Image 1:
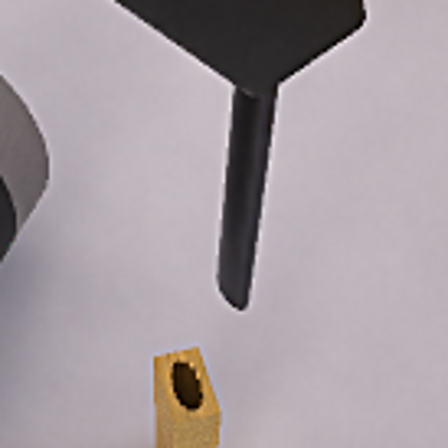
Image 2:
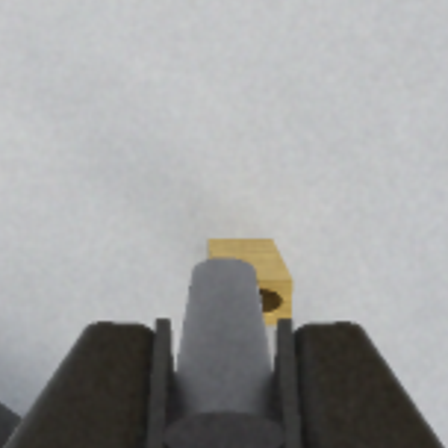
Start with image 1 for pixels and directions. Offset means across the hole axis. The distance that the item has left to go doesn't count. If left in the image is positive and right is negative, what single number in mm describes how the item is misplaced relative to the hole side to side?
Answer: -6.3 mm
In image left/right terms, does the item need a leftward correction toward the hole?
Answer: Yes
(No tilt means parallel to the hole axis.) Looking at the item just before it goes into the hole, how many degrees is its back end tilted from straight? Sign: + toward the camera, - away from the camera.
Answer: -3°
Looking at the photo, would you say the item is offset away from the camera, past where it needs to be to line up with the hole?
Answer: Yes
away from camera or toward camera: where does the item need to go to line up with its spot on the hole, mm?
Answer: toward camera, 8.2 mm
